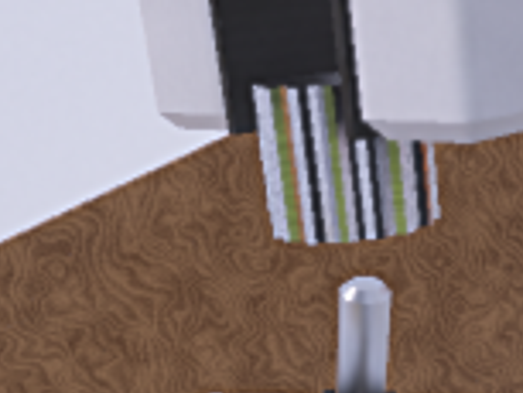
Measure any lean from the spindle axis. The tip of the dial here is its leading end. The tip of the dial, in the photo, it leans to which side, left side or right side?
right
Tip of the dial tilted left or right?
Right
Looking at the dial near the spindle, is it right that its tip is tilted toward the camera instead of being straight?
Yes
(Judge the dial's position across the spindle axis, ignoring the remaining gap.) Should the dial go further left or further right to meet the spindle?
right
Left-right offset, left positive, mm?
1 mm
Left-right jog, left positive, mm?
-1 mm
